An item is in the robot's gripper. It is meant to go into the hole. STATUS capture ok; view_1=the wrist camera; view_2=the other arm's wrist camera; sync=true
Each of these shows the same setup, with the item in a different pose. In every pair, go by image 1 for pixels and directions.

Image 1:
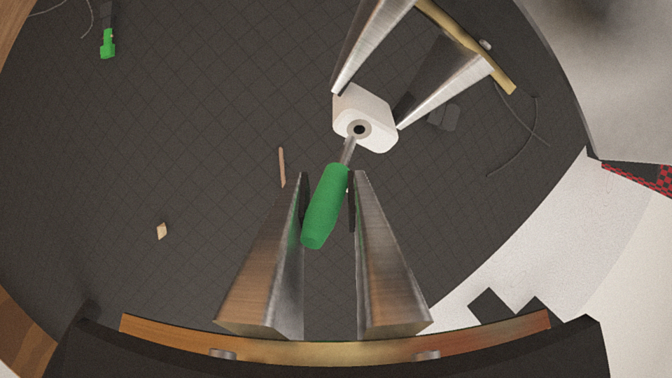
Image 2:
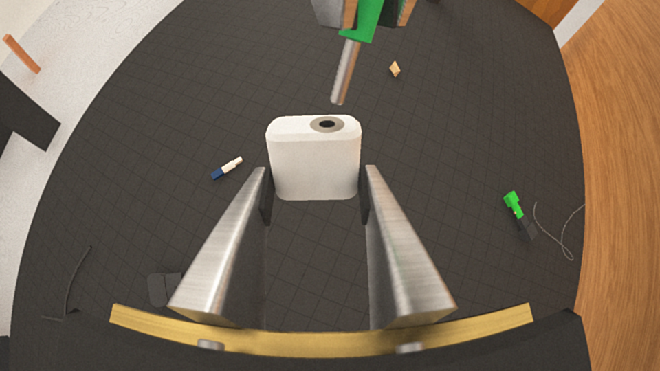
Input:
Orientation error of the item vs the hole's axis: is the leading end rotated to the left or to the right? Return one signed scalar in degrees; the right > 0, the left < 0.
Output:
+16
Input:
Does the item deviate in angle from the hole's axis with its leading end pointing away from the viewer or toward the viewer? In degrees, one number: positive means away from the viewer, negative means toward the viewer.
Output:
+5
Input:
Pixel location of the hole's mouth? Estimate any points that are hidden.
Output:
[359, 129]

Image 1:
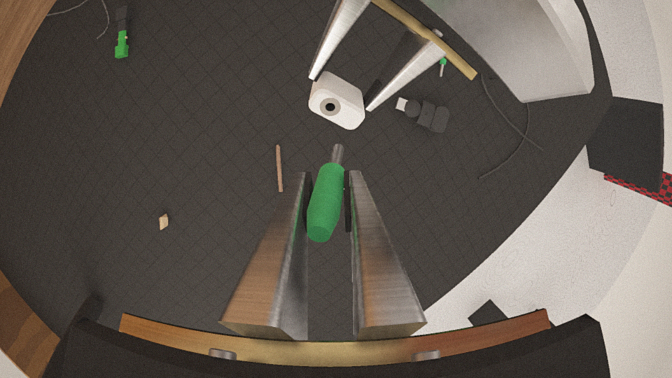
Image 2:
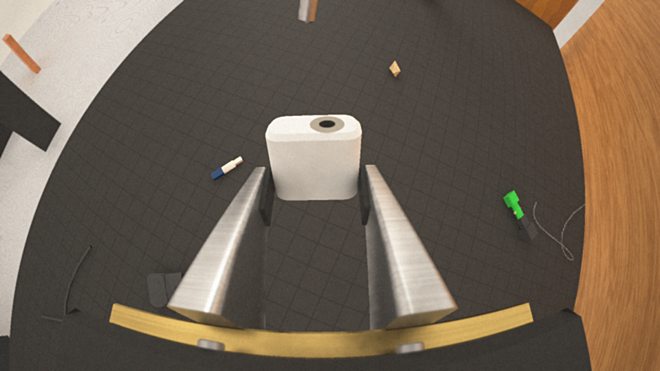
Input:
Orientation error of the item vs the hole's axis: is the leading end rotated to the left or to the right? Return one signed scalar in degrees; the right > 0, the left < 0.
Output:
+6
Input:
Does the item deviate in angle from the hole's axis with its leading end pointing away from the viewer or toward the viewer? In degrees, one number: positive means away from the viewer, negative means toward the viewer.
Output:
+11
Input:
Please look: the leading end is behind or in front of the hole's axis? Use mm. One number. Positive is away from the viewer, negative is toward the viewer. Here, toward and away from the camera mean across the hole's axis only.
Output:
+1
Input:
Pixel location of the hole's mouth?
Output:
[330, 107]
